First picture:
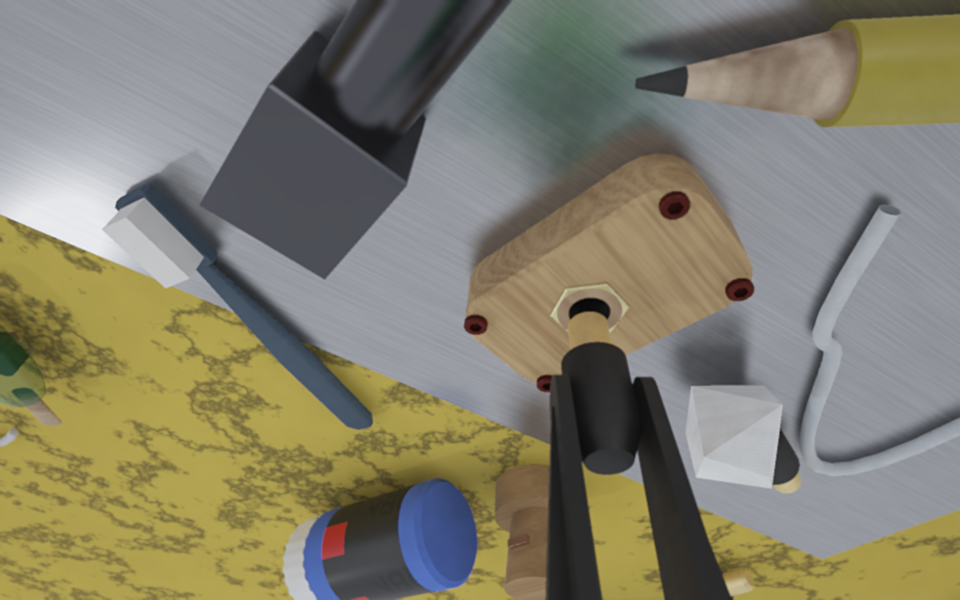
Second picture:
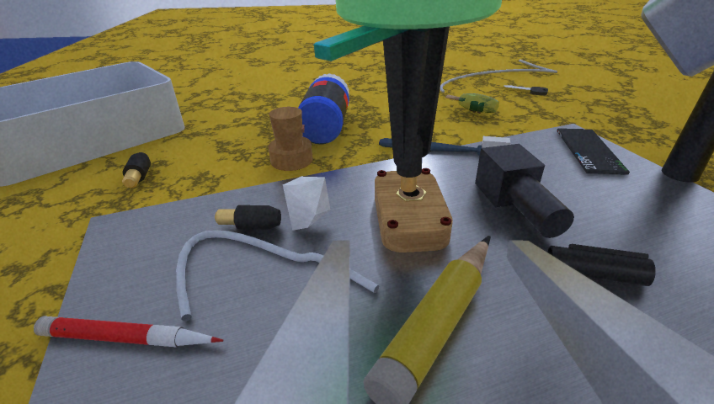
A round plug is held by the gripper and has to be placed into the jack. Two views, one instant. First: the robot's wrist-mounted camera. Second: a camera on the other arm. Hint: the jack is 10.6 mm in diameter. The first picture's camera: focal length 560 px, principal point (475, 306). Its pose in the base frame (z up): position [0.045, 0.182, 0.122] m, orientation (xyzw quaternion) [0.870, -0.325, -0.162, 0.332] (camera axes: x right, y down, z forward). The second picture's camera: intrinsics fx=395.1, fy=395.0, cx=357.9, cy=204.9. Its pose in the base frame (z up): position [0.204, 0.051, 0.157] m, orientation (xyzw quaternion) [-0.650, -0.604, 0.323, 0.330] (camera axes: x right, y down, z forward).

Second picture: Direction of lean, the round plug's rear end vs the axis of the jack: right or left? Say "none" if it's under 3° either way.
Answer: none
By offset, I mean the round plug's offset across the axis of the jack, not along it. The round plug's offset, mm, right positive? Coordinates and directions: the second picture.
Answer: -2 mm
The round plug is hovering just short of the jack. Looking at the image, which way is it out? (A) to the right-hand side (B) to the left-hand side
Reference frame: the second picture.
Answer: B
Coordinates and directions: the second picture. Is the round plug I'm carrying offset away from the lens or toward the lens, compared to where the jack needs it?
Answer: It's offset away from the lens.
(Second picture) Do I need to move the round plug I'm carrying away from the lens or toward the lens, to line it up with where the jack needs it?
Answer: I need to move it toward the lens.
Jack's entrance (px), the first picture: (589, 312)
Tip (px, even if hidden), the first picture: (587, 321)
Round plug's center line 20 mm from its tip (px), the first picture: (596, 383)
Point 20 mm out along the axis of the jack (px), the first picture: (596, 373)
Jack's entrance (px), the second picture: (411, 192)
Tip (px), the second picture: (408, 189)
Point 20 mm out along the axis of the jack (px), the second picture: (413, 164)
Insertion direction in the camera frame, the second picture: [0.02, 0.82, 0.57]
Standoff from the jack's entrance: 1 mm
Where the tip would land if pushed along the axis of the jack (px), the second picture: (408, 190)
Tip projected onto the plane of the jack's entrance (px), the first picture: (586, 319)
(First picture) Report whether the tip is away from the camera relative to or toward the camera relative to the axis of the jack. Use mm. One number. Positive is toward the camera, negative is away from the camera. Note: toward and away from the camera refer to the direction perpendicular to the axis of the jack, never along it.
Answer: -2
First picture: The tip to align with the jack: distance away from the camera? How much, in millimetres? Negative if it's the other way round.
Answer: -2
